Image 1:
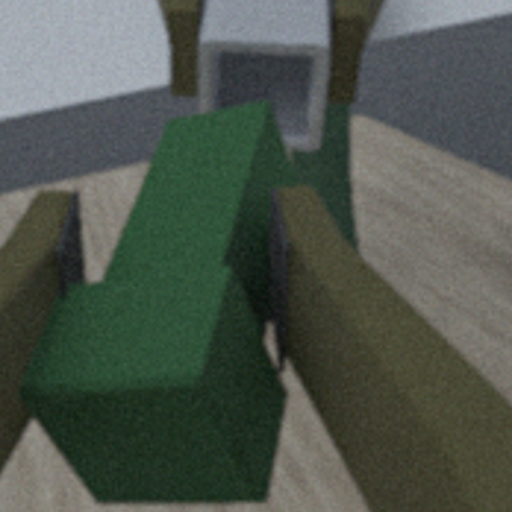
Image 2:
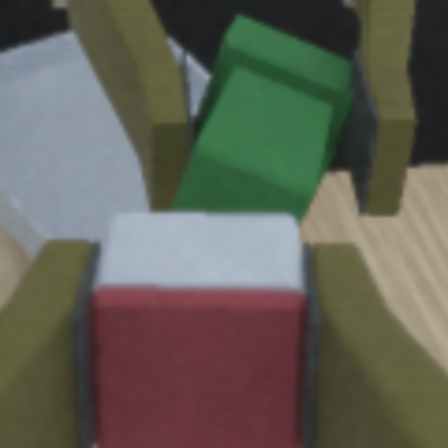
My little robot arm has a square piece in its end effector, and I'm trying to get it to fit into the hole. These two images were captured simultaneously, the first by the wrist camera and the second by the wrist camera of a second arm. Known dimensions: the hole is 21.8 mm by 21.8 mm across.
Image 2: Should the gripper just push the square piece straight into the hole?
Not yet. Swing the square piece's back end 8° left, pivoting on its tip. Roll it 20° clockwise, as seen from its back end. Shift the square piece 4 mm left and 3 mm away from the camera. Then slide it straight in.
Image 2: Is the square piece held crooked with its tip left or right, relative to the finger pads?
Left
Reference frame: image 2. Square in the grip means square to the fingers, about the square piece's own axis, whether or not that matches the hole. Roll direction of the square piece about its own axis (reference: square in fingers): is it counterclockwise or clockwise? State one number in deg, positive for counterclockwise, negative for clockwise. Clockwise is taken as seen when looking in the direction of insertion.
+20
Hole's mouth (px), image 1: (261,97)
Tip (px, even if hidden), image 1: (236,150)
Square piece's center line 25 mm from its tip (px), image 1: (210,232)
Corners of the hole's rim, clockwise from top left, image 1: (212,52), (316,56), (308,140), (212,135)
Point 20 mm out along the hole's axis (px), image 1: (258,154)
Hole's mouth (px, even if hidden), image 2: (203,299)
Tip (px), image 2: (232,224)
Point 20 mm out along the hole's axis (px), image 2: (206,248)
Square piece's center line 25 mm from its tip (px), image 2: (250,174)
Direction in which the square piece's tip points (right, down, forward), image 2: [-0.14, 0.46, -0.87]
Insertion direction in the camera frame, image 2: [-0.01, 0.46, -0.89]
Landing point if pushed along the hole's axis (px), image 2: (232,281)
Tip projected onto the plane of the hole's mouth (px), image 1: (242,85)
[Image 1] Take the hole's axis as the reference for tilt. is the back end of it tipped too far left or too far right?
left
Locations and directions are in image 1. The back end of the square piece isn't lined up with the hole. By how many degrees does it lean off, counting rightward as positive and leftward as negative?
-8°
